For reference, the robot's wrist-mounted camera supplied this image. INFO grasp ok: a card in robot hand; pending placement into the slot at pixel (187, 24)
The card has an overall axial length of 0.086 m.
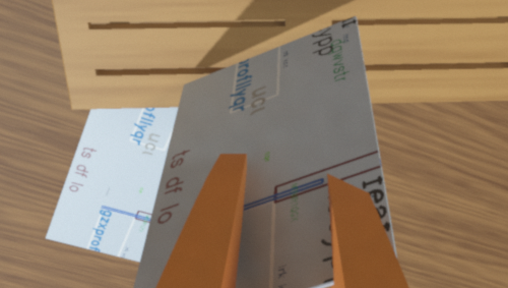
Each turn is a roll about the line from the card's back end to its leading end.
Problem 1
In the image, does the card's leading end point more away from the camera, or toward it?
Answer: Away

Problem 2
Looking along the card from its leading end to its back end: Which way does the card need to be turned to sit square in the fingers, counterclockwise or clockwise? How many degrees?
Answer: Counterclockwise, 26°
